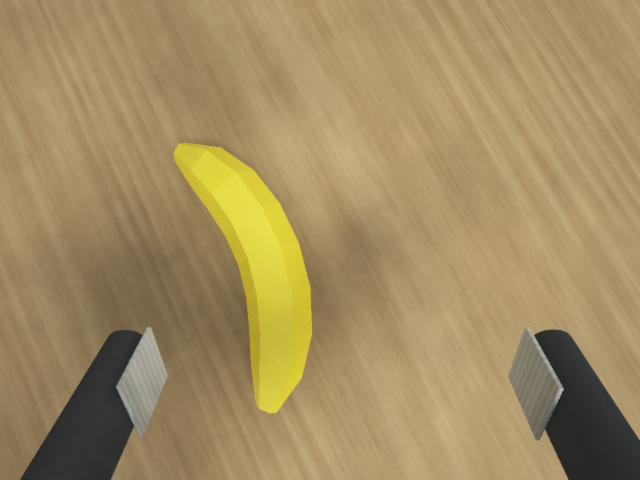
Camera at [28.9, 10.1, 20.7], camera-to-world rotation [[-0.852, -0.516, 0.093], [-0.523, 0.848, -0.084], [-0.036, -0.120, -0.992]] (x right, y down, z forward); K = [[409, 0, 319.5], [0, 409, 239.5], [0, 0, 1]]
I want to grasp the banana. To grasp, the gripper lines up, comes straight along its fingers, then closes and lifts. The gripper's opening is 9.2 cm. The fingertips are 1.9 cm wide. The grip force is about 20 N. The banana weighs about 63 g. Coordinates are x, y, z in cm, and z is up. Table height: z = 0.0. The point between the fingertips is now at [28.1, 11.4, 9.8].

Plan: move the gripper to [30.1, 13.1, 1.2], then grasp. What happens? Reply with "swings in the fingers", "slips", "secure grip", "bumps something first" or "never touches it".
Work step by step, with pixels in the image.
Open fingertips: [182, 332] and [377, 332]
Their height above the table: 1.2 cm
Way in: clear.
The fingers overlap it by 2.0 cm from their tips.
Width at the pads: 2.8 cm
Once gripped, the pads press on it head-on.
Weight: about 63 g
Center of mass: [256, 258]
The pads can hold that.
Answer: secure grip

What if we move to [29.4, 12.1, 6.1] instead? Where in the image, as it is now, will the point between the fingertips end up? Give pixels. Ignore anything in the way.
[293, 330]

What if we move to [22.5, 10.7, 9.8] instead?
[542, 446]

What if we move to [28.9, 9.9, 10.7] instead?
[338, 285]

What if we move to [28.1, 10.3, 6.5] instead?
[352, 309]
